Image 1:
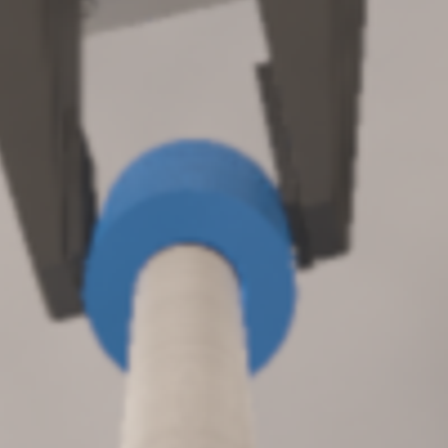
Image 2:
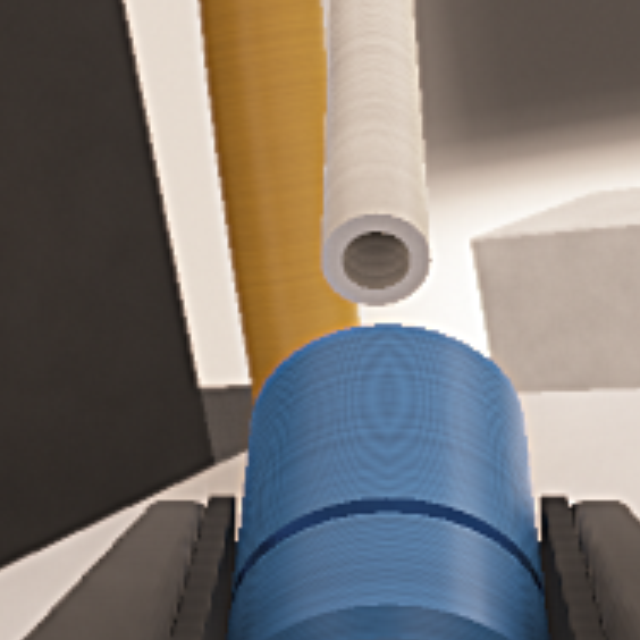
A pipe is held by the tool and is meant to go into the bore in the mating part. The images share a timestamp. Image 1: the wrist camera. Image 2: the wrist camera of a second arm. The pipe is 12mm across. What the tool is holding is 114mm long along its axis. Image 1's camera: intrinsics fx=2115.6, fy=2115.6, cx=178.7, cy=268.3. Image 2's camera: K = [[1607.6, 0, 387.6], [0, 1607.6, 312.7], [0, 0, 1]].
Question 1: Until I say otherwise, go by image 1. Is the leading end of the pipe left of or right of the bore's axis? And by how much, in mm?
0.0 mm
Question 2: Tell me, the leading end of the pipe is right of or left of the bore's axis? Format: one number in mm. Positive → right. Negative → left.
0.0
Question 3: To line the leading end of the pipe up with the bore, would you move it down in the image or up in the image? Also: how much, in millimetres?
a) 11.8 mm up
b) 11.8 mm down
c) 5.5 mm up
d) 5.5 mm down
d
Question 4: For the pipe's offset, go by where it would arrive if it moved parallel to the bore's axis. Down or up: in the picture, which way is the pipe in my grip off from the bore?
up
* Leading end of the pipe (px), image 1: (187, 296)
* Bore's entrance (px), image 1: (190, 293)
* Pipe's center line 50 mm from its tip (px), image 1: (188, 430)
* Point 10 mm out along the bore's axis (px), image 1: (189, 313)
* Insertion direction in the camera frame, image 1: [0.02, -0.23, 0.97]
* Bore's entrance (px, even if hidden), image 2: (388, 435)
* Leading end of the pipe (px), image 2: (376, 260)
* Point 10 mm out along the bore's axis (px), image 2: (388, 374)
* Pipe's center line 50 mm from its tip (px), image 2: (372, 58)
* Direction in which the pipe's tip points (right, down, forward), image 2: [0.02, 0.57, -0.82]
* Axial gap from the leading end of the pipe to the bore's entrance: 23.2 mm
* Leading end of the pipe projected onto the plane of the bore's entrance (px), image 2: (374, 392)
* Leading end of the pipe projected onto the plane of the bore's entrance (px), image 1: (190, 251)
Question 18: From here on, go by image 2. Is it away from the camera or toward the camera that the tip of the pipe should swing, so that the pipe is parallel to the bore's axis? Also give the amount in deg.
0°
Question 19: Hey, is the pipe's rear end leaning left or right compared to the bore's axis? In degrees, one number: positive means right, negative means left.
-1
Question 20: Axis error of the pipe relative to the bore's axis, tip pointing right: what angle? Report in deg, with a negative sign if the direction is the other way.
1
